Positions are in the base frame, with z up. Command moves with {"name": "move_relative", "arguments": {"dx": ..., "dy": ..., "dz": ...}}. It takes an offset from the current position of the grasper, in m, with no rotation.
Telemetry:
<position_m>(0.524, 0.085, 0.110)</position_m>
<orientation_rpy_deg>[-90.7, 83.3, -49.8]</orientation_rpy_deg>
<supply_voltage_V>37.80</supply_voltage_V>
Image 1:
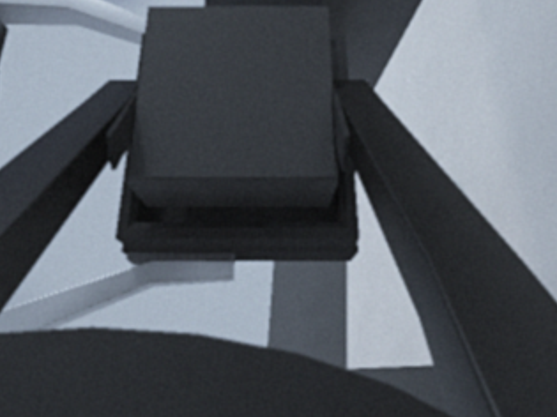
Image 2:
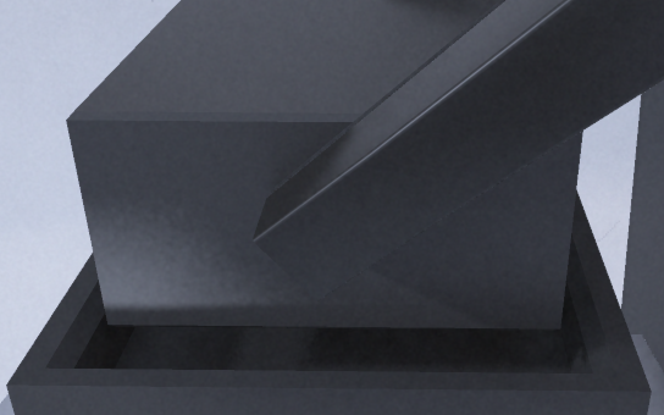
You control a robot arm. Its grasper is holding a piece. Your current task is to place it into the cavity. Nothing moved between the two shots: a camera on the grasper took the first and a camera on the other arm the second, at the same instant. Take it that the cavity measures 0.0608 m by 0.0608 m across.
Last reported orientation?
[-90.7, 83.3, -49.8]
